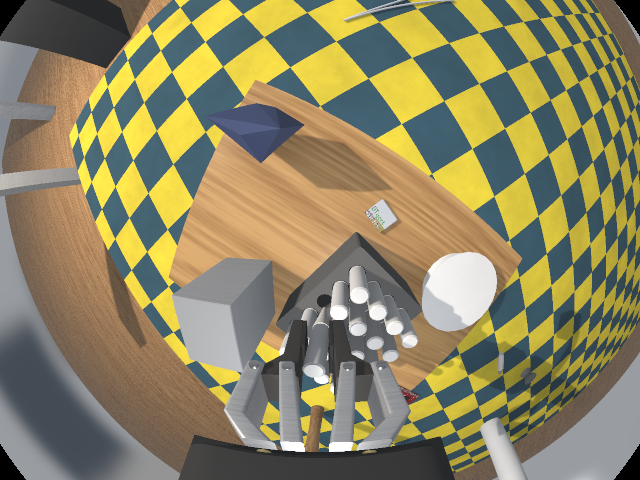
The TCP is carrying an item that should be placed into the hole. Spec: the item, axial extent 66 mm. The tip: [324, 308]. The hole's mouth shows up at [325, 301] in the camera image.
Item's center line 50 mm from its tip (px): [317, 352]
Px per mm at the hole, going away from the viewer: 1.1
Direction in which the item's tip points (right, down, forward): [0.10, -0.23, 0.97]
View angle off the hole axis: 29°
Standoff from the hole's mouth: 10.7 mm
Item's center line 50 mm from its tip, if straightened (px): [317, 352]
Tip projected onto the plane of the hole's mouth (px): [325, 301]
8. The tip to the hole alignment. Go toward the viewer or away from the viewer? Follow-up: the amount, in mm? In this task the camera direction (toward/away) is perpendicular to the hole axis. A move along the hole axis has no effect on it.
Away, 0.3 mm
